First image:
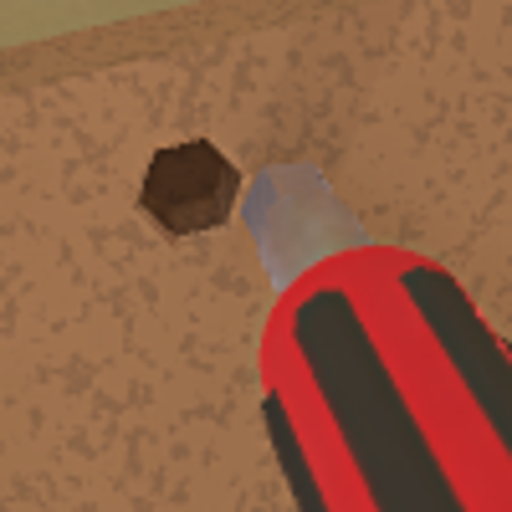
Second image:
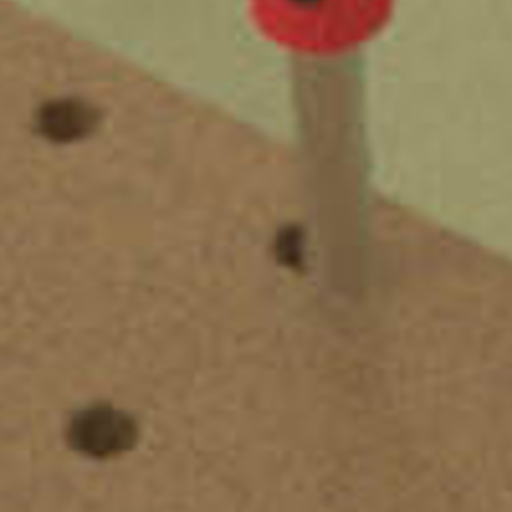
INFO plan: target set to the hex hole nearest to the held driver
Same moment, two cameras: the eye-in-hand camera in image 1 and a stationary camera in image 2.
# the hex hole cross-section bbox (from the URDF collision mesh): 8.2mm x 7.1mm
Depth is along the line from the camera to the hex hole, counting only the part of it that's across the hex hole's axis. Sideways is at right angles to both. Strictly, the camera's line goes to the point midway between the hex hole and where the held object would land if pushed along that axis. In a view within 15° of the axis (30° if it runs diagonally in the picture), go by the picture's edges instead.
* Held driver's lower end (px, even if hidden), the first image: [289, 204]
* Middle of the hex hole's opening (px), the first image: [191, 190]
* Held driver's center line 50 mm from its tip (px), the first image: [408, 420]
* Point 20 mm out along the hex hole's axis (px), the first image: [223, 263]
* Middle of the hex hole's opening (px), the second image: [306, 242]
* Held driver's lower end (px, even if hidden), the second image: [341, 266]
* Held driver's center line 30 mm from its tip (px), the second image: [326, 57]
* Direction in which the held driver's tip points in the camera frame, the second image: [0.08, 0.76, 0.65]
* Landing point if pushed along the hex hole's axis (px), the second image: [342, 281]
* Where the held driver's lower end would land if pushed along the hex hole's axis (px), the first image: [285, 196]
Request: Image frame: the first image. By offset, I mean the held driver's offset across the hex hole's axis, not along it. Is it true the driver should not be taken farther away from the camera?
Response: Yes
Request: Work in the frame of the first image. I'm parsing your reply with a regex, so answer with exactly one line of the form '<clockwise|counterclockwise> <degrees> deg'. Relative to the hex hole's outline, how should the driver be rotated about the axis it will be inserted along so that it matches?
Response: counterclockwise 9 deg
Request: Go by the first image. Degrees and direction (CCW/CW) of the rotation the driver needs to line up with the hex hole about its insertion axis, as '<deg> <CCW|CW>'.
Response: 9 CCW
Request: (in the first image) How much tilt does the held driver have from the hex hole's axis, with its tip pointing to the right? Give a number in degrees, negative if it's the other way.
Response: 0
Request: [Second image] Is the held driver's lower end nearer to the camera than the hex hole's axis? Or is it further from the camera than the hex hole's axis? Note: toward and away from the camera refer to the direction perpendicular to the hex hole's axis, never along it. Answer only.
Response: Nearer
